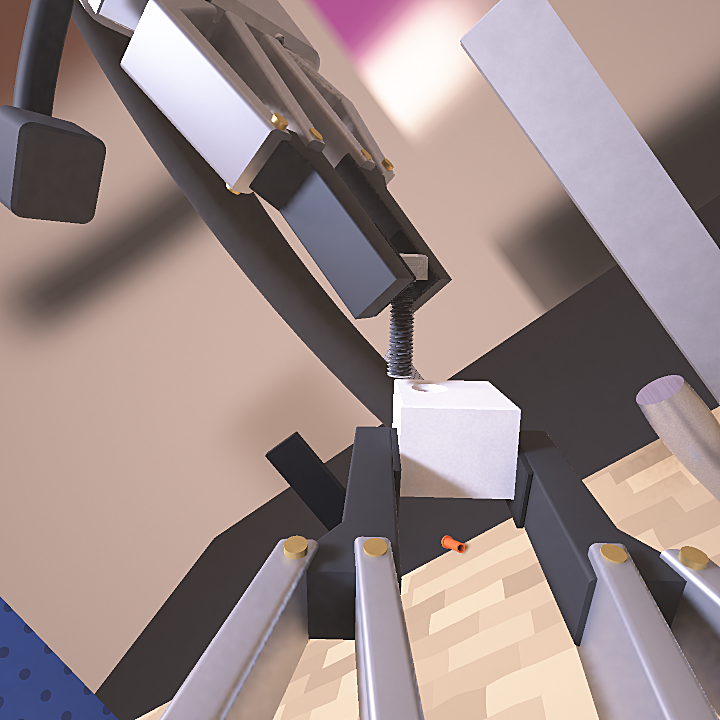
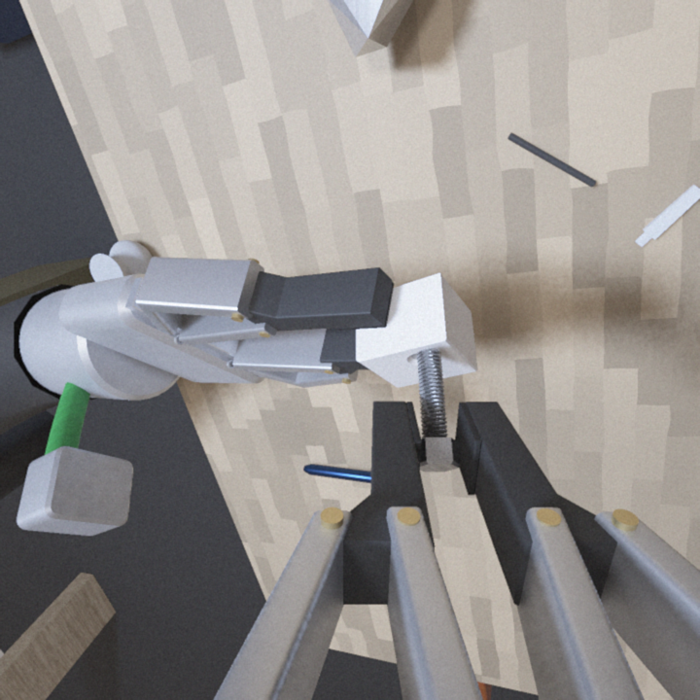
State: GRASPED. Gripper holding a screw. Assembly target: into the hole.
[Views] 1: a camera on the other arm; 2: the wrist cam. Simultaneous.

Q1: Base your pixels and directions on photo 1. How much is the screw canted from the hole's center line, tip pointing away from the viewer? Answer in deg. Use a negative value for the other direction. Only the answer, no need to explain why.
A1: 0
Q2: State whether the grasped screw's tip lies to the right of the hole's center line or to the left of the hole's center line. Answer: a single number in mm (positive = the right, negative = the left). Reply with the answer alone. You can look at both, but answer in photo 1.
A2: -9
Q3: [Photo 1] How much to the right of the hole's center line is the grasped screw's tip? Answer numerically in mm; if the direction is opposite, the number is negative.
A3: -9
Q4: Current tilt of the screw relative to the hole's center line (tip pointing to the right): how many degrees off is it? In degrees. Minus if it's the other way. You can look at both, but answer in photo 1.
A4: 0
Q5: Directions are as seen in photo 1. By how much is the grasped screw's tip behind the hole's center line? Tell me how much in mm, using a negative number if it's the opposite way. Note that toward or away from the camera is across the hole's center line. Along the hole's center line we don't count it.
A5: 5
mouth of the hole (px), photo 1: (429, 388)
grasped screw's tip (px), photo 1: (399, 375)
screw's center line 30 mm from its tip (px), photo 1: (403, 277)
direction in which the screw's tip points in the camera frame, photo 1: [-0.02, 0.99, 0.17]
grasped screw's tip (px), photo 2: (428, 352)
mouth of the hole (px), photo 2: (422, 358)
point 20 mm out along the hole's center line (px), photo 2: (426, 415)
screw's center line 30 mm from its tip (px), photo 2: (435, 445)
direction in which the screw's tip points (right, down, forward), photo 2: [0.01, -0.90, 0.43]
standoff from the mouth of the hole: 2 mm
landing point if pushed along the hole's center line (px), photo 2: (428, 345)
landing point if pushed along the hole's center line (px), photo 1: (399, 383)
